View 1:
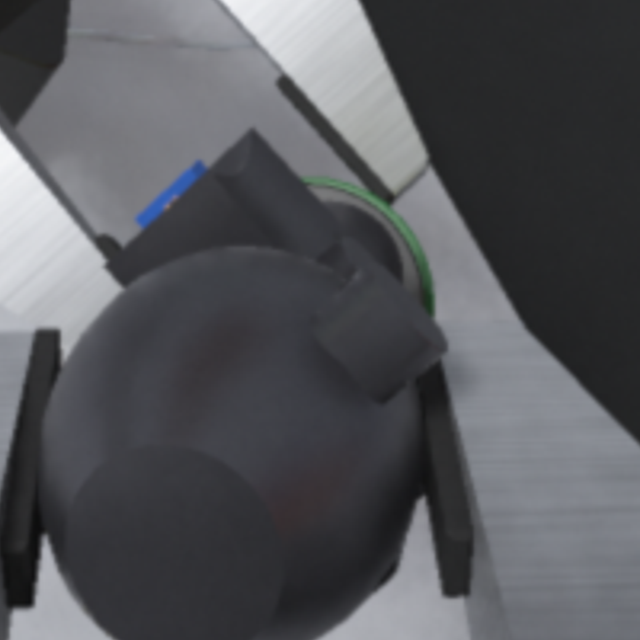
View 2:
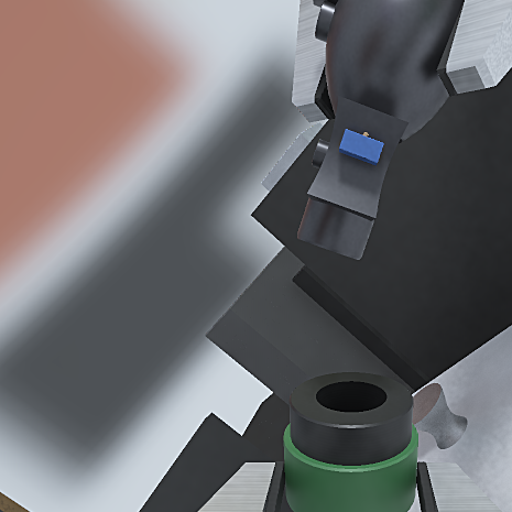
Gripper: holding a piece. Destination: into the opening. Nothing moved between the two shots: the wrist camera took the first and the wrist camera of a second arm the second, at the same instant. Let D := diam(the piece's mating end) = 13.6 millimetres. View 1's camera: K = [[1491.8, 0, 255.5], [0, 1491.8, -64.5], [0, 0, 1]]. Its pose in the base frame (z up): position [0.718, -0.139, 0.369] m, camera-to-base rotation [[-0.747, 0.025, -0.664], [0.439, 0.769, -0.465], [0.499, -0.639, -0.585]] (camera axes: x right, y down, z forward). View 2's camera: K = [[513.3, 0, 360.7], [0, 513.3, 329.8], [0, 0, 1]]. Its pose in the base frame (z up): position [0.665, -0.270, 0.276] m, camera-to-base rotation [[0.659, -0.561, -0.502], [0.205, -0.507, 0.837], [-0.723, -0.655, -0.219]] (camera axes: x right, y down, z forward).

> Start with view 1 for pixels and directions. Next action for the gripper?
Swing the piece's back end 8 degrees right and 19 degrees toward the top of the picture, pivoting on its tip. Move the piece 4 mm left and 2 mm toward the bottom of the picture. Then slide it straight in.
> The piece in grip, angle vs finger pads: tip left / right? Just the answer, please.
right
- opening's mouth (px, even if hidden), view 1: [307, 300]
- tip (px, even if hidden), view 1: [333, 268]
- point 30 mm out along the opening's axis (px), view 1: [291, 295]
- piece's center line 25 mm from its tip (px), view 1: [279, 364]
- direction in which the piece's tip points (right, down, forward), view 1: [0.22, -0.09, 0.97]
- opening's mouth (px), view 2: [351, 395]
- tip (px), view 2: [328, 249]
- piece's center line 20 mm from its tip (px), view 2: [361, 150]
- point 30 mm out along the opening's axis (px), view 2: [352, 259]
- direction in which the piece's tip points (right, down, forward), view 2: [-0.33, 0.93, 0.14]
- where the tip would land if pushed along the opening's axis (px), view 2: [329, 393]
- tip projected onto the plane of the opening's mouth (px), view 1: [343, 278]
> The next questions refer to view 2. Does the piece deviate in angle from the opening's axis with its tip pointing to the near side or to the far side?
near side
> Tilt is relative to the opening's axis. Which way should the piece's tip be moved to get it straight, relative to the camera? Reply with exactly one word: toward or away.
away
